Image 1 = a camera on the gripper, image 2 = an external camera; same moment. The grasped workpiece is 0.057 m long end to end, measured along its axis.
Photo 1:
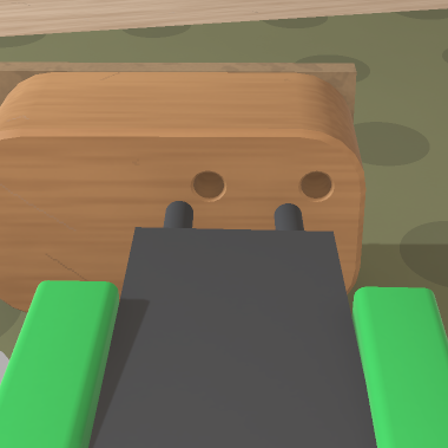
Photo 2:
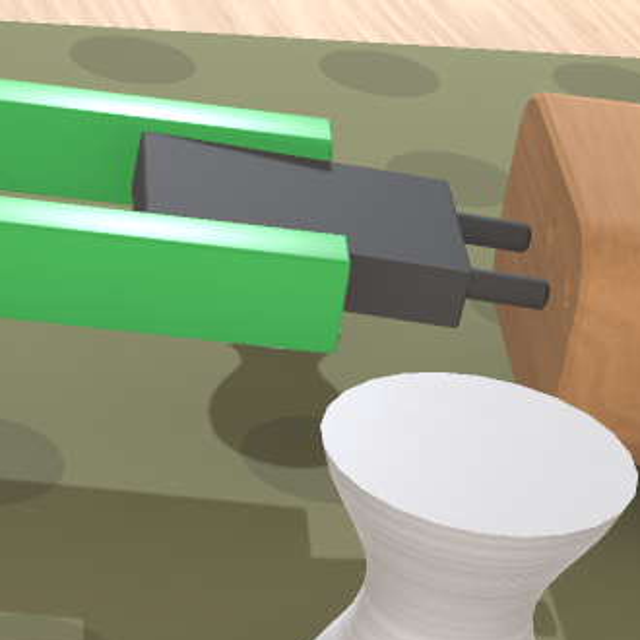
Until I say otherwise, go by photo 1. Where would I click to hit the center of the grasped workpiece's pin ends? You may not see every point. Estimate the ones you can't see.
x=233, y=212
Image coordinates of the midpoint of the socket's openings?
x=262, y=186
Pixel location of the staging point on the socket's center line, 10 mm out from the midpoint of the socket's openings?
x=262, y=221
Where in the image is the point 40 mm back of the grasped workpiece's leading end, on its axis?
x=234, y=386
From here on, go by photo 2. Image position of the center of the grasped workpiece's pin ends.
x=537, y=266
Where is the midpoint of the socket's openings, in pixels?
x=560, y=259
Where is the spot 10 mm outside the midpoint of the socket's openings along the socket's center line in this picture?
x=490, y=251
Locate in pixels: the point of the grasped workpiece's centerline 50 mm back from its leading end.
x=188, y=210
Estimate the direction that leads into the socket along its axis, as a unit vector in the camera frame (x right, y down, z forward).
[0.98, 0.09, 0.16]
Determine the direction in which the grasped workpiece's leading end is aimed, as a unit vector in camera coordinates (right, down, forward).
[0.97, 0.12, 0.21]
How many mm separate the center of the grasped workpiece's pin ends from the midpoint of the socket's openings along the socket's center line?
2.0 mm
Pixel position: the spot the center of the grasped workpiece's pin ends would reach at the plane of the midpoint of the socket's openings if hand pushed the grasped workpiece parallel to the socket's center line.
x=550, y=268
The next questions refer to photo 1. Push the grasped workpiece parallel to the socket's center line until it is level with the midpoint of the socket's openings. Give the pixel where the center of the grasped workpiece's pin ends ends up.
x=234, y=205
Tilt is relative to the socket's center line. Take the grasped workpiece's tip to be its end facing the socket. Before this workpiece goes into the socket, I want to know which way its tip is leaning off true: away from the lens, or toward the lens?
Away from the lens
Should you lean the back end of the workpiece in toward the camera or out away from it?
away
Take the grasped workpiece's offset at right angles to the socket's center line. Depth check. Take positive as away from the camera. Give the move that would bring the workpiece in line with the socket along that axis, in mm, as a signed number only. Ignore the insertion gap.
-3.6
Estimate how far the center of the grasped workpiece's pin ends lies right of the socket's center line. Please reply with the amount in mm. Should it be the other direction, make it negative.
-4.4
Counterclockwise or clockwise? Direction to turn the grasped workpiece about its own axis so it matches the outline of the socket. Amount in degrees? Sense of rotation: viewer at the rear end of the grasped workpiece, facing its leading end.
counterclockwise, 2.3 deg
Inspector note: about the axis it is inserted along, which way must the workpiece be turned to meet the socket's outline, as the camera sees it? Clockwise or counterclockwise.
counterclockwise
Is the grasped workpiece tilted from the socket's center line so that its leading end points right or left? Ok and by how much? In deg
left, 1.5 deg
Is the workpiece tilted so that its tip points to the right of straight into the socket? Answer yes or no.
no
